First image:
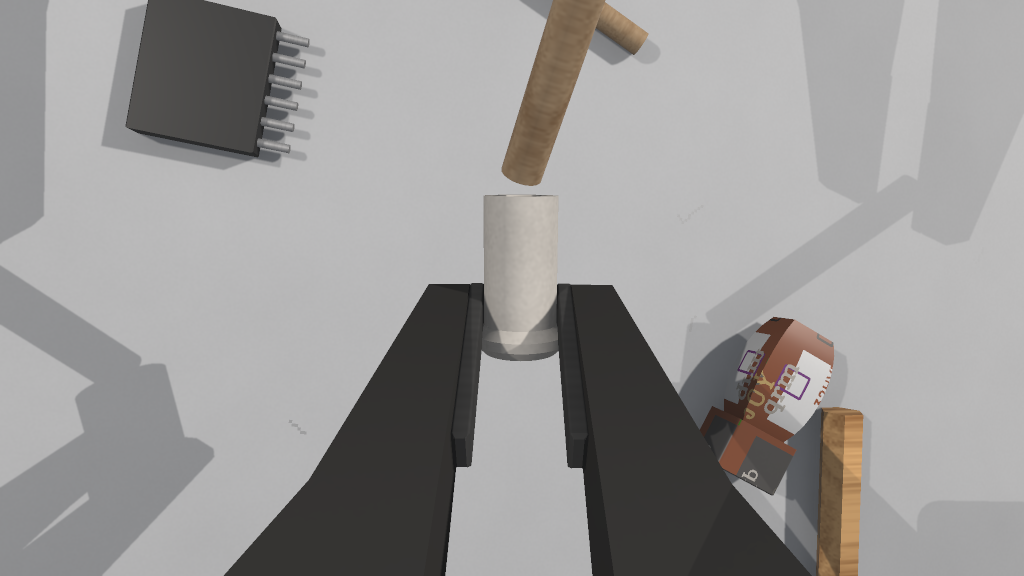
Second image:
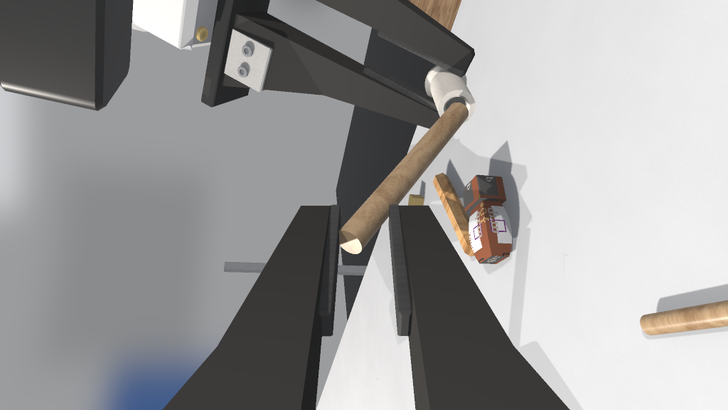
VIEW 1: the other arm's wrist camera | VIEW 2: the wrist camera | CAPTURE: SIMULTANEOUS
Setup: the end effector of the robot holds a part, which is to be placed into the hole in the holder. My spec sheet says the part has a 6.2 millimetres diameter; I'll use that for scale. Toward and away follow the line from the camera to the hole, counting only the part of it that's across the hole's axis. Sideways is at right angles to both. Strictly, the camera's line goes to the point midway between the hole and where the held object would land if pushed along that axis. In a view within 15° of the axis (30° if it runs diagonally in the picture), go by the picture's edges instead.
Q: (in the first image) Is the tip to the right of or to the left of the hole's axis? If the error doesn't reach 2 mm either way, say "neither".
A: neither

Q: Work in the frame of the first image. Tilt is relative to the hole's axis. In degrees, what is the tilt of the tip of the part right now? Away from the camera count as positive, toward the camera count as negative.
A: +27.1°

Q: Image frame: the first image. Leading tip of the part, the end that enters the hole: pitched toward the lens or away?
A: Away

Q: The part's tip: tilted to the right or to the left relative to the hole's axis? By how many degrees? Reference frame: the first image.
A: Left, 16.4°

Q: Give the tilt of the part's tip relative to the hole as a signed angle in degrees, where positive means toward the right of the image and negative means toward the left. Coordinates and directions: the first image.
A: -16.4°
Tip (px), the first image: (521, 174)
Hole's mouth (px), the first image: (520, 195)
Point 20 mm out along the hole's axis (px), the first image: (521, 55)
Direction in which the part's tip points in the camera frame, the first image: [-0.28, 0.76, 0.59]
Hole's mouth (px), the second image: (456, 107)
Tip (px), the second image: (458, 112)
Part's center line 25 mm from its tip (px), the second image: (423, 154)
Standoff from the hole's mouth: 3.1 mm
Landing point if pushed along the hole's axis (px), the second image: (456, 108)
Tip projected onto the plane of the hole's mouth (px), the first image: (521, 195)
